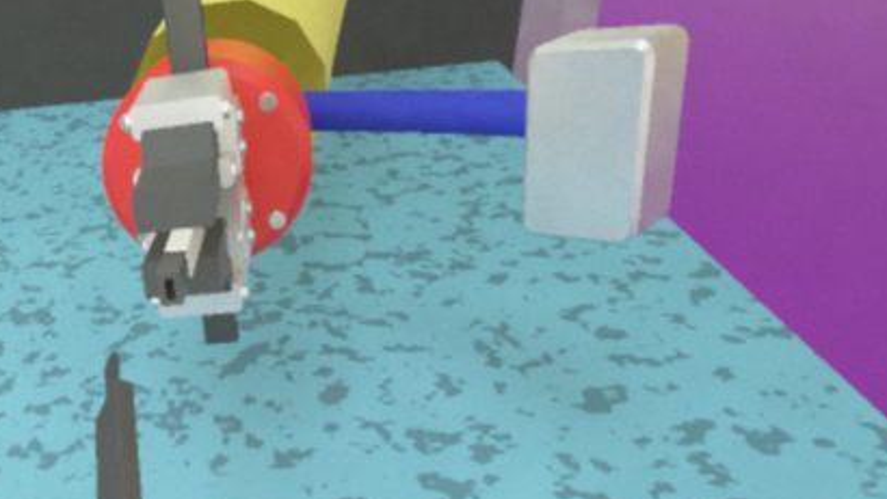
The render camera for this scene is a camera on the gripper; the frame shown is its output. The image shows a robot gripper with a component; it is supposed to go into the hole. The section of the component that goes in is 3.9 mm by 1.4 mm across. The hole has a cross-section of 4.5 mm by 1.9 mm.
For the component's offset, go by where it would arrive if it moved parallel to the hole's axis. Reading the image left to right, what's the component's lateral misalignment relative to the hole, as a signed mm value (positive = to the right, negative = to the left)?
-5.8 mm
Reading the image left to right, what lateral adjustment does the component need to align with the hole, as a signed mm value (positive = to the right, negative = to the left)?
+5.8 mm
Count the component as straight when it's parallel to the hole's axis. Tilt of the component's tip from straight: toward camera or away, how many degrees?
Toward, 7°
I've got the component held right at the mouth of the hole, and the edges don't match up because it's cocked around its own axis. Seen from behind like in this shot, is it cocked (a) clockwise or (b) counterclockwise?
a
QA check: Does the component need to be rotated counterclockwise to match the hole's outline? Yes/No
Yes
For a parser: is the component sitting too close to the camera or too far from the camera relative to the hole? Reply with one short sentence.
It is too far from the camera.
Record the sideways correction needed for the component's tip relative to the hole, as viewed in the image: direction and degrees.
Right, 15°
